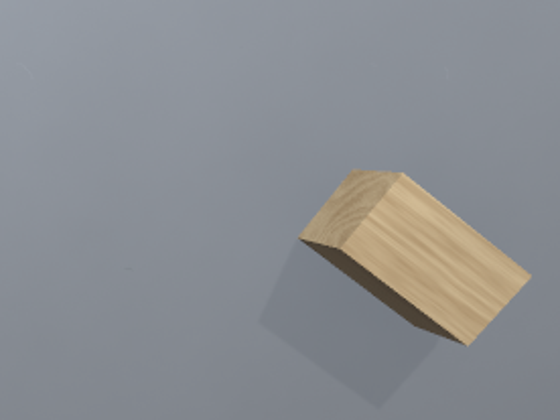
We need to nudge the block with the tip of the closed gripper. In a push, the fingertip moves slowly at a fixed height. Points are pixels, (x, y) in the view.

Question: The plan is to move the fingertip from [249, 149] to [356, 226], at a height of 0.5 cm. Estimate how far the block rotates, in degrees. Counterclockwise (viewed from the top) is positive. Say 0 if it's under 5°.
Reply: 0

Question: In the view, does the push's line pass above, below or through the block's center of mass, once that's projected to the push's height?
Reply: Through it

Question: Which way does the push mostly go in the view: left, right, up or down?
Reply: right
